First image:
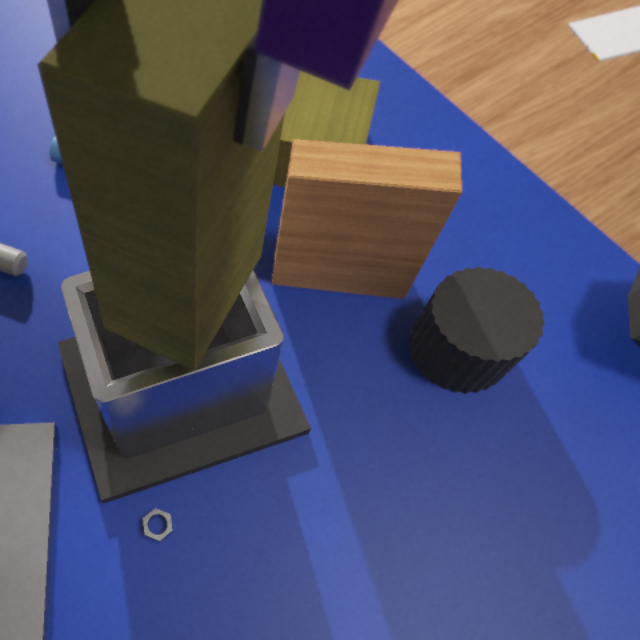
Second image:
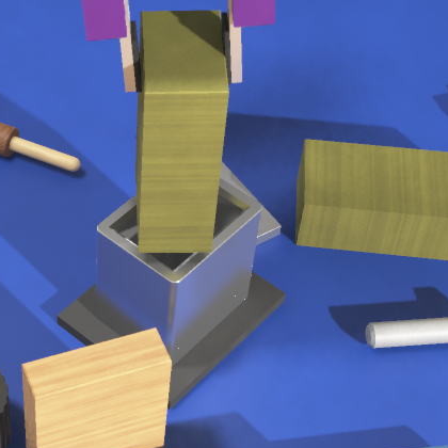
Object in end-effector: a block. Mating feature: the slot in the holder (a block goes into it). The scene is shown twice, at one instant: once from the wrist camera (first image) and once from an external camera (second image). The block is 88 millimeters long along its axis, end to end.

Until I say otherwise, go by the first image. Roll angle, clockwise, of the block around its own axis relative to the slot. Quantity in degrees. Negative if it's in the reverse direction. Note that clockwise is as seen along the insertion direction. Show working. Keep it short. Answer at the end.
Across its leading end, its midline runs from (143, 273) to (227, 311)
Matched to the slot, that would run from (169, 254) to (200, 332)
So it's rolled about 43° counterclockwise
Answer: -43
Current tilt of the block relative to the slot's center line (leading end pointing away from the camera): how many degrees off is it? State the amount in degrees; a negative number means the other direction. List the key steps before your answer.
If it were straight, the block would be seen about 30° from end-on
It's seen about 32° from end-on
Its rear end leans 32 - 30 = 2° away from the camera, so its leading end points towards the camera
Answer: -2
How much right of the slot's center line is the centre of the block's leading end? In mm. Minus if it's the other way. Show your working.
Leading end at (184, 292), slot at (168, 309)
Gap along the axis ≈ 7.0 mm
Pushed straight in, it lands at (185, 304)
Its miss has a component of 17.7 px right
Scale that way ≈ 3.37 px/mm
Offset = 17.7 / 3.37 = 5.3 mm
Answer: 5.3
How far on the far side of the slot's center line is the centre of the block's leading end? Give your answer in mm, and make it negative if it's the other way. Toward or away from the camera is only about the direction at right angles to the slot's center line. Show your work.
The first image: leading end at (184, 292), slot at (168, 309)
The second image: leading end at (172, 212), slot at (180, 216)
Let g be the gap along the axis, d the offset away from the first image's camera, and s the offset to the right in the first image
s ≈ 5.3 mm
In the first image it looks 4.2 mm out along the axis: 0.48 g + 0.87 d - 0.03 s = 4.2
In the second image it looks 1.5 mm out along the axis: 0.67 g - 0.56 d - 0.48 s = 1.5
Solving: g = 7.0 mm, d = 1.1 mm
Answer: 1.1
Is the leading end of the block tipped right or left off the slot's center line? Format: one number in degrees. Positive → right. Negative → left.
-2
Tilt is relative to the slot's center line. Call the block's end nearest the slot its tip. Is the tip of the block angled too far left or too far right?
Too far left
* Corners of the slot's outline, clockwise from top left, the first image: (83, 289), (220, 246), (258, 330), (110, 378)
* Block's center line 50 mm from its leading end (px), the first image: (182, 171)
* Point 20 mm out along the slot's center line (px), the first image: (163, 273)
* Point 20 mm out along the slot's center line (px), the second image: (183, 183)
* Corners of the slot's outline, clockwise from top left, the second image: (115, 227), (185, 169), (243, 206), (173, 267)
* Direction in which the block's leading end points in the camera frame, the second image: [0.04, 0.64, 0.77]
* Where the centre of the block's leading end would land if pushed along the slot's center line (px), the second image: (171, 223)
